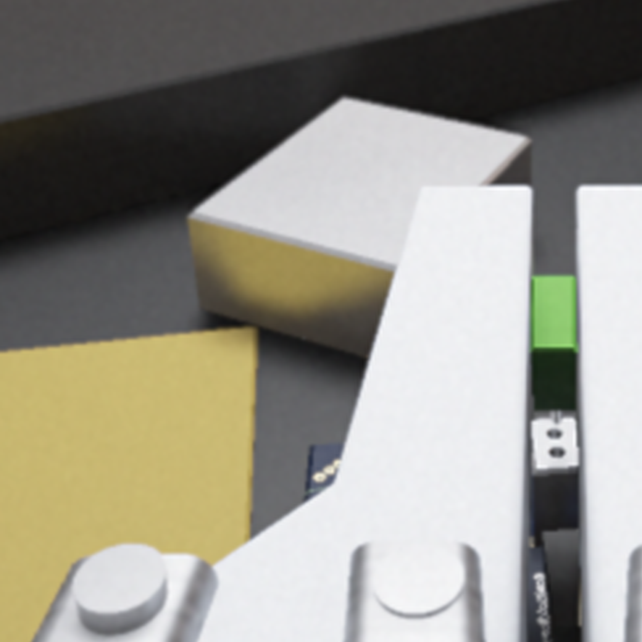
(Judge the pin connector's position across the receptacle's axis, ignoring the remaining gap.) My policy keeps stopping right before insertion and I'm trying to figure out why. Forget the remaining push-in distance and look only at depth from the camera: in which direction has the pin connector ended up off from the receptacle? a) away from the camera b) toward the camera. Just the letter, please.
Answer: b
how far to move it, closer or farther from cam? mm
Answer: farther, 0.6 mm
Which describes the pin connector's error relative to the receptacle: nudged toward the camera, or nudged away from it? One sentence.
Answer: It's nudged toward the camera.
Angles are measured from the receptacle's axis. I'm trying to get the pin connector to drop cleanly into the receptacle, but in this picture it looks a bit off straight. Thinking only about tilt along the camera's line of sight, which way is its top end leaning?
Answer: Toward the camera
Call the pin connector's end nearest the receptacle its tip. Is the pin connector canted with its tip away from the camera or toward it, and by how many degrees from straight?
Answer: Tip away from the camera, 34°
